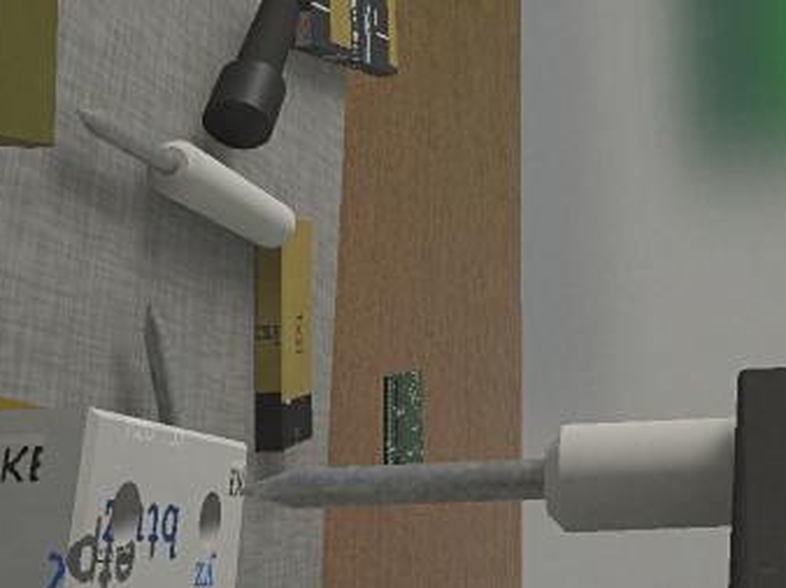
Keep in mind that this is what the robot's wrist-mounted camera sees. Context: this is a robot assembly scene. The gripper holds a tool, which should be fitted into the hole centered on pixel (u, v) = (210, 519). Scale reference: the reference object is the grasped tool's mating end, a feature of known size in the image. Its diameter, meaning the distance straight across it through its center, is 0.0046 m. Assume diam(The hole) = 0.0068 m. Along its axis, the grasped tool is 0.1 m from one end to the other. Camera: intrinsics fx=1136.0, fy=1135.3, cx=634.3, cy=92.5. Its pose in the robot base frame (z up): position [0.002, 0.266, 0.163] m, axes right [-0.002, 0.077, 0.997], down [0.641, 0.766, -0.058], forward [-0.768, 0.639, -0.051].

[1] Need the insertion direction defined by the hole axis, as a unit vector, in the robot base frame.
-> [0.00, 0.00, -1.00]
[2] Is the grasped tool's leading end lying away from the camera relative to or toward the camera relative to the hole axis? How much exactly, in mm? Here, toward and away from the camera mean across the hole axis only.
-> toward, 13.3 mm
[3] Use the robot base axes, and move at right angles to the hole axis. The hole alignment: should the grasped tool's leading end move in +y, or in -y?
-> +y
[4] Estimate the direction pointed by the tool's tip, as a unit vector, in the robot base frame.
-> [0.00, 0.00, -1.00]
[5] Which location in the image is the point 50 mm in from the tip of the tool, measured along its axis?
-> (655, 474)
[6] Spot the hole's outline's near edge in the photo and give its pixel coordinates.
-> (199, 519)
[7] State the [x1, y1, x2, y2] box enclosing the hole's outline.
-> [199, 491, 221, 546]
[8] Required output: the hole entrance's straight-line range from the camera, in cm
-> 16.8 cm
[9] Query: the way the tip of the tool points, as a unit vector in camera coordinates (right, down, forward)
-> [-1.00, 0.06, 0.05]
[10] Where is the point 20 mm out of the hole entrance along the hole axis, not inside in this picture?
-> (361, 513)
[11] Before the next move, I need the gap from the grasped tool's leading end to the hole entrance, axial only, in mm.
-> 9.1 mm
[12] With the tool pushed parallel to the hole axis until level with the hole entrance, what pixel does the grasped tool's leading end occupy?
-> (166, 494)
